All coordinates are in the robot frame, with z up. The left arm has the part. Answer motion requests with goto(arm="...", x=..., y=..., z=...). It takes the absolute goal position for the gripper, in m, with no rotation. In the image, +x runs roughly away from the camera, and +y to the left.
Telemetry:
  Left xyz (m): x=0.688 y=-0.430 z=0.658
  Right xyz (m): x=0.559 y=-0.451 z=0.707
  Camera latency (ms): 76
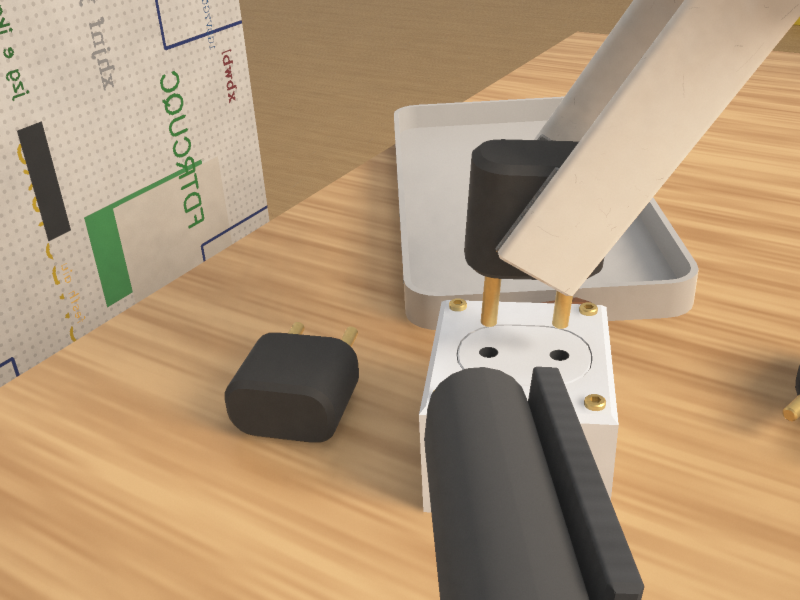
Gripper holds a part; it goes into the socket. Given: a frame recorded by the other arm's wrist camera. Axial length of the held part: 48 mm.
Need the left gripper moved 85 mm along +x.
goto(arm="left", x=0.773, y=-0.430, z=0.658)

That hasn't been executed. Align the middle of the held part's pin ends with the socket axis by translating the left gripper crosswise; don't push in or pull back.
goto(arm="left", x=0.688, y=-0.430, z=0.658)
